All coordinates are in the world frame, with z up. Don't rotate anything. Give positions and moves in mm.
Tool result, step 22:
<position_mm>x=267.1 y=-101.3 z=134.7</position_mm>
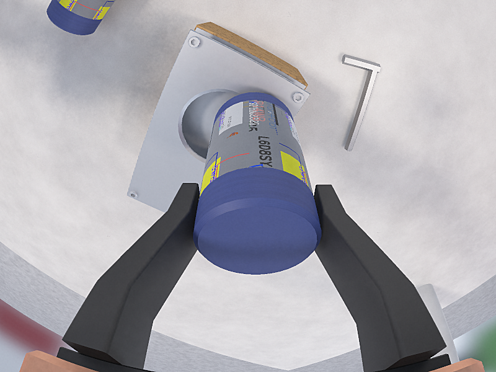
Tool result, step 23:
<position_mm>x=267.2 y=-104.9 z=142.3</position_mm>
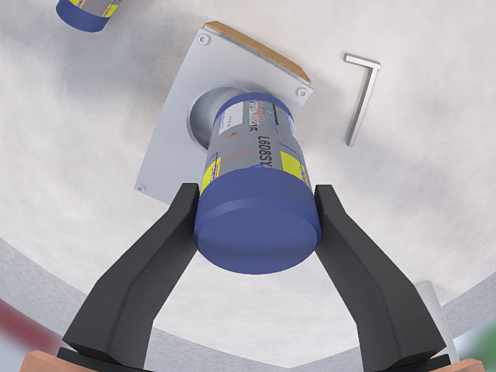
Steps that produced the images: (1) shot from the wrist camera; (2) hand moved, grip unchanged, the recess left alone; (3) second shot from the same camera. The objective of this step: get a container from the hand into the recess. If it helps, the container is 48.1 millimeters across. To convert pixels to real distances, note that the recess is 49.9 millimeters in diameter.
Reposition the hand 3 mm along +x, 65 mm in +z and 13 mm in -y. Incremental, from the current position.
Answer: x=3.0 y=-13.0 z=65.0
